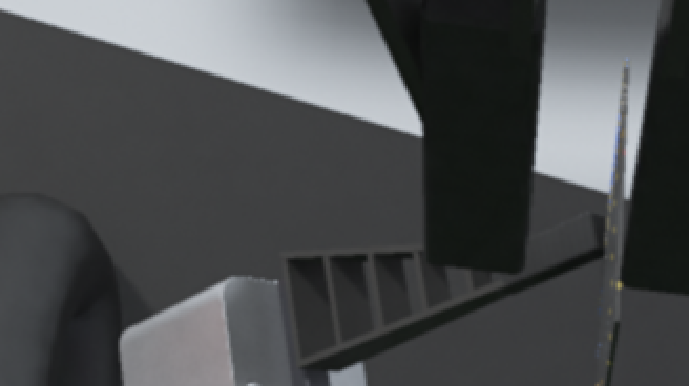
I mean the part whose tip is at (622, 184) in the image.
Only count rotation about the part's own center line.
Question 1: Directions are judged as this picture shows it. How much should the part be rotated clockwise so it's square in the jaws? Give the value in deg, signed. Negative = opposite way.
-14
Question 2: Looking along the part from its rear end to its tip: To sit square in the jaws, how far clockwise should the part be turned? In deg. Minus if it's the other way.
14
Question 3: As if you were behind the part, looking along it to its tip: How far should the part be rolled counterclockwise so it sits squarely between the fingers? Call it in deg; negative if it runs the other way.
-14
